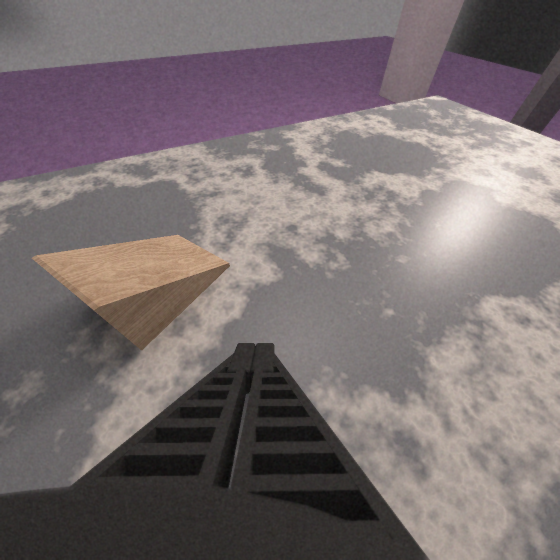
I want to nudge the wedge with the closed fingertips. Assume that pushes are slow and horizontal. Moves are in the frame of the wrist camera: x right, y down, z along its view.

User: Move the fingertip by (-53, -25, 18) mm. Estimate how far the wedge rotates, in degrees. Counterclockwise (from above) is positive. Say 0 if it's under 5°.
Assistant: 0
